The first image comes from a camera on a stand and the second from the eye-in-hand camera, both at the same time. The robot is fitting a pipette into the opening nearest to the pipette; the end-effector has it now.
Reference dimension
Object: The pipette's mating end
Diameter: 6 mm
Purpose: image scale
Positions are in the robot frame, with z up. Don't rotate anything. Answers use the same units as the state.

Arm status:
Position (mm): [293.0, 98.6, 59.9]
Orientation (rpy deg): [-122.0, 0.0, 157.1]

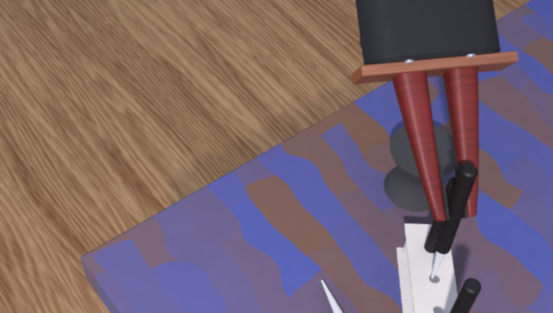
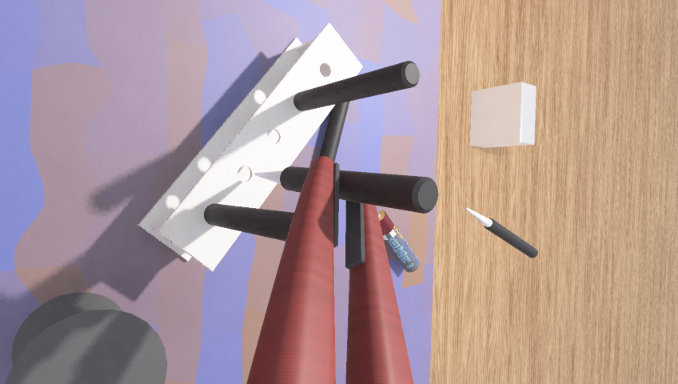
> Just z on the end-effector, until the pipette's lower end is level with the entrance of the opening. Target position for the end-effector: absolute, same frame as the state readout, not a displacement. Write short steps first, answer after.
Now at [293.0, 98.6, 59.9]
Move by [0.0, 0.0, -3.9]
x: 293.0 + 0.0 = 293.0
y: 98.6 + 0.0 = 98.6
z: 59.9 - 3.9 = 56.0
Final answer: [293.0, 98.6, 56.0]
